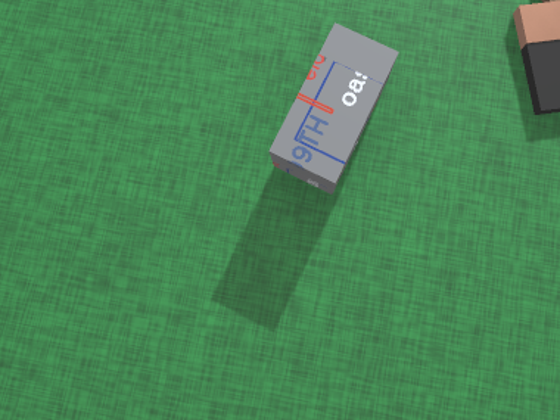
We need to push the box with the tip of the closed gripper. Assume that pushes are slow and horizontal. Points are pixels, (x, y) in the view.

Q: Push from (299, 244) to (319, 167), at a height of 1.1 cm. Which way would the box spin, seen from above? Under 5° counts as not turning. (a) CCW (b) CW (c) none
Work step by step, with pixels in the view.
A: In the view, it goes mostly up.
The center of mass is at (333, 111). Projected to the push's height, it's at (332, 118).
The push's line passes through the center of mass.
Pushing up, through the center of mass, slides it with almost no turn.
Answer: c
